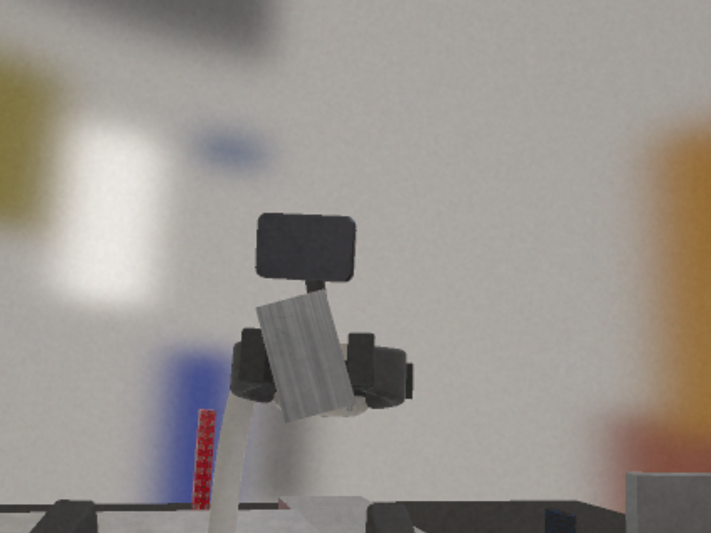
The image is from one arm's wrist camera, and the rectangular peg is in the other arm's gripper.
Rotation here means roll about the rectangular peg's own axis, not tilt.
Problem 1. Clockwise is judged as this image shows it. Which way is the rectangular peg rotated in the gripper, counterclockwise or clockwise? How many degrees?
counterclockwise, 18°
